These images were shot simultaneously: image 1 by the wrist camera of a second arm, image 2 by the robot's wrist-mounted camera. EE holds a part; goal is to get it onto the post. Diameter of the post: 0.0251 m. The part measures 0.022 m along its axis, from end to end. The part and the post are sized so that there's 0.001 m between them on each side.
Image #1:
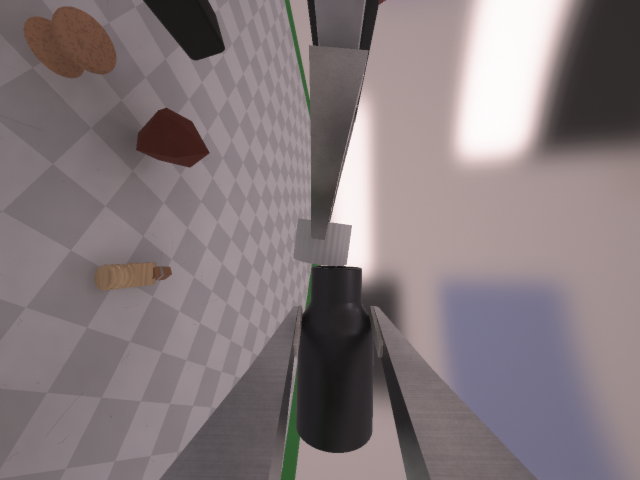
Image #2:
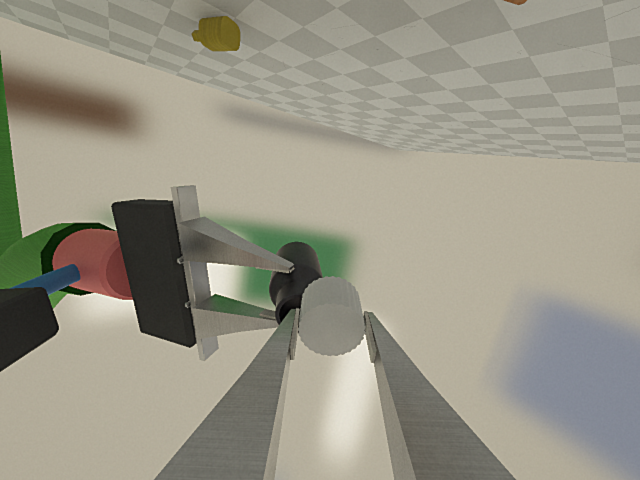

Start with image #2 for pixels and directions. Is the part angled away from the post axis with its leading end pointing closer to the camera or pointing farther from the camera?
Closer
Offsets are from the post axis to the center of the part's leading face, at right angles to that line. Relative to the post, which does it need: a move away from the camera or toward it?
away
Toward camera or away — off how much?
6.7 mm toward the camera.
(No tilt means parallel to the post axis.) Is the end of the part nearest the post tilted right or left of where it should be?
right
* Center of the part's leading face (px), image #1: [320, 260]
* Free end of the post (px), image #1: [336, 267]
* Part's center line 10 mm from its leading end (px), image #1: [322, 243]
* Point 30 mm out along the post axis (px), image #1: [337, 207]
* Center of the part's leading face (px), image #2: [330, 300]
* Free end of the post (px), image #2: [298, 314]
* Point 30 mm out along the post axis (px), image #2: [299, 353]
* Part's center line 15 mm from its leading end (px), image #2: [331, 320]
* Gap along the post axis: 2.6 mm
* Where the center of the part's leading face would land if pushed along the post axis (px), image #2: [330, 298]
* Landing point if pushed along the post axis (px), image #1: [319, 264]
